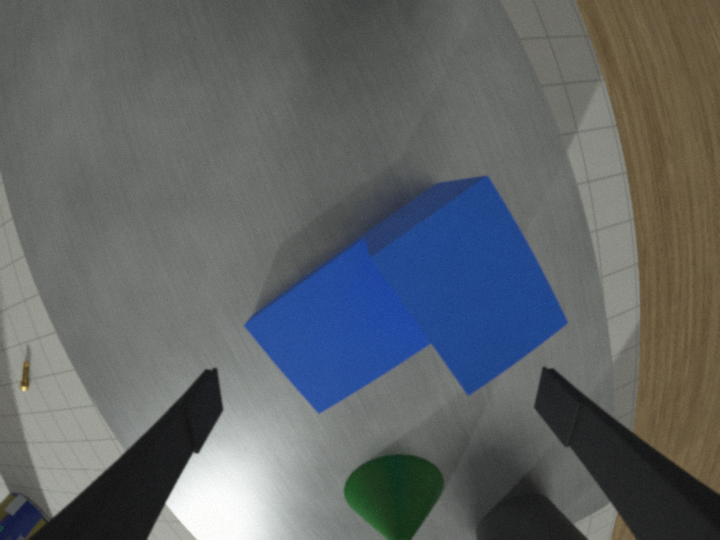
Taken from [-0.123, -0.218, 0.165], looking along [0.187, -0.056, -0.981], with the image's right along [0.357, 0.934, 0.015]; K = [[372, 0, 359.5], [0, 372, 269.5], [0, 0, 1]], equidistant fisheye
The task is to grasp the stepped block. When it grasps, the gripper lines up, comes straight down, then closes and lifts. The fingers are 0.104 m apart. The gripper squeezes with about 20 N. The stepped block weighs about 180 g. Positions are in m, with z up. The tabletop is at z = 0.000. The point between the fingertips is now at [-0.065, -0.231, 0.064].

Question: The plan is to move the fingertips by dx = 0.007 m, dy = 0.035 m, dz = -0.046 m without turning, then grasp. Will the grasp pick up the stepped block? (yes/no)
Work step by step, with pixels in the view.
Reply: Open fingertips: [335, 326] and [560, 323]
Their height above the table: 0.019 m
Way in: clear.
The fingers overlap it by 0.046 m from their tips.
They meet a corner or a slope.
That's too steep for friction to hold.
Answer: no

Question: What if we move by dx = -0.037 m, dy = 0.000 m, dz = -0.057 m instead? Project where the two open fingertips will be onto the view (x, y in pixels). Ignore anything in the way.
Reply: [228, 254] and [463, 257]

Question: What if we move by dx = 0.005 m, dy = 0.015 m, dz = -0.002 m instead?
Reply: [268, 387] and [572, 378]

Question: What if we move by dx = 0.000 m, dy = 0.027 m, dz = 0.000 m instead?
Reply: [295, 365] and [600, 355]
